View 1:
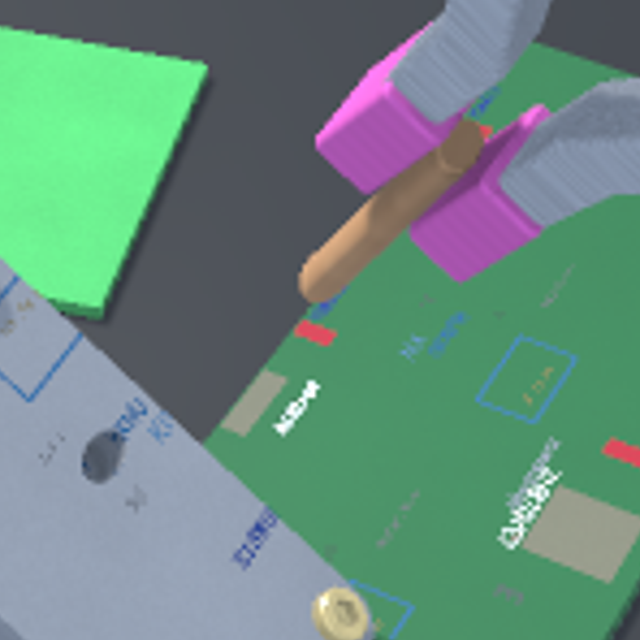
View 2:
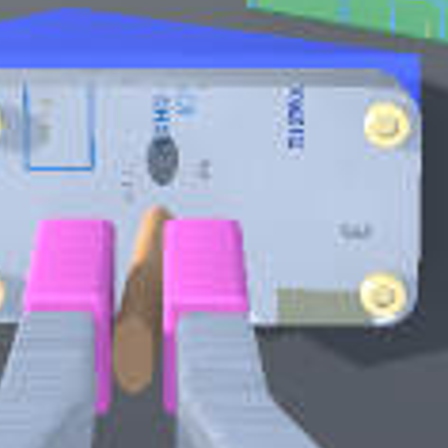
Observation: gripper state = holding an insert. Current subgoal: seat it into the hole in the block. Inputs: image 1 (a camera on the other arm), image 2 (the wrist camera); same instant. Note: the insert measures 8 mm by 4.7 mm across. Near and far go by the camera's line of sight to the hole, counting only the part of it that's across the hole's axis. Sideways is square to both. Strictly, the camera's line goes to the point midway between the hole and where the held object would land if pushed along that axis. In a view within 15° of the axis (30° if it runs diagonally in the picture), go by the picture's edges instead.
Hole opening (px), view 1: (104,456)
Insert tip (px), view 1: (321,278)
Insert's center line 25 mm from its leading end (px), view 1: (440,163)
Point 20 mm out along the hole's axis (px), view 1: (195,386)
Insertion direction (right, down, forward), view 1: [-0.54, 0.46, 0.71]
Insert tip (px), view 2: (159,236)
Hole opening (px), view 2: (162,159)
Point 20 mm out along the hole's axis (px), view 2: (161,203)
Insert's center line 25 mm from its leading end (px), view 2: (136,336)
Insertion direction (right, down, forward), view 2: [0.02, -0.11, 0.99]
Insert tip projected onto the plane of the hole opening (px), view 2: (162,136)
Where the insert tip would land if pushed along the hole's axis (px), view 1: (118,435)

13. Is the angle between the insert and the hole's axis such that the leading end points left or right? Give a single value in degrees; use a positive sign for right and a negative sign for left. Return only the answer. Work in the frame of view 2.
+5

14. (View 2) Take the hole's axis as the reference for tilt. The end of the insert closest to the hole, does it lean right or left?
It leans right.

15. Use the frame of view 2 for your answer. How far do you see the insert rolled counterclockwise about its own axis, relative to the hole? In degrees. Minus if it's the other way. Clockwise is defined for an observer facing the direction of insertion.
0

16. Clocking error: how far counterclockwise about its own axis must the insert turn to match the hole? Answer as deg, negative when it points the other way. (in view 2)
0

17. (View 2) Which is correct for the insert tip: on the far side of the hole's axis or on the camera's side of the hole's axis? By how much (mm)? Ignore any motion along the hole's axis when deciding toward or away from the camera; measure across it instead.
Camera's side, 3.7 mm

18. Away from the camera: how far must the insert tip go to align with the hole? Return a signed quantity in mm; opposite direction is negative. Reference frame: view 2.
+3.7
